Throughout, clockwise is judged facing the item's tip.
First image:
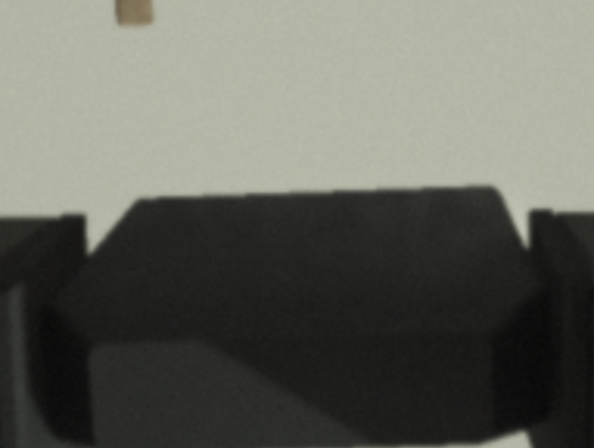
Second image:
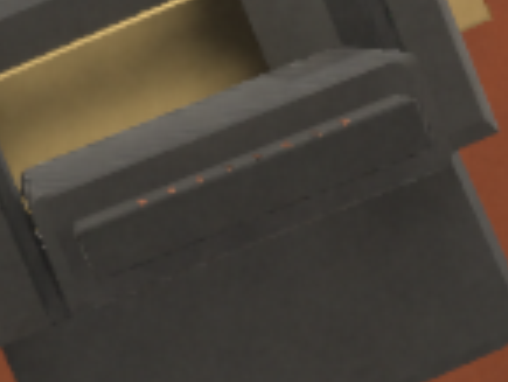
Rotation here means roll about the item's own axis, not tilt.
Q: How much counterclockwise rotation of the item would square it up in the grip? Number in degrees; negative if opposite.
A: 1.5
